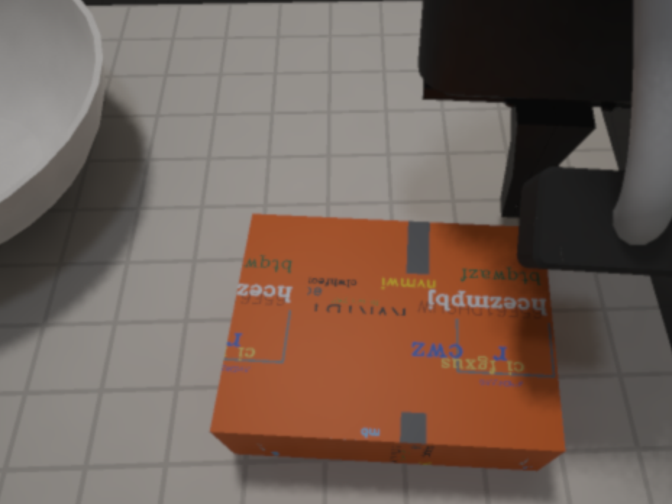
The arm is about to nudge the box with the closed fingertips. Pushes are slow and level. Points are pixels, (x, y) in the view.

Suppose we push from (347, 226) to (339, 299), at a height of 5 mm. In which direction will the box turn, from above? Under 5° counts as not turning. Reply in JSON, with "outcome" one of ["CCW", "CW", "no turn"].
{"outcome": "CCW"}

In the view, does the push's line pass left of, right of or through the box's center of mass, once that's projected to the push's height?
Left of it

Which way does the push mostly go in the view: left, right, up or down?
down
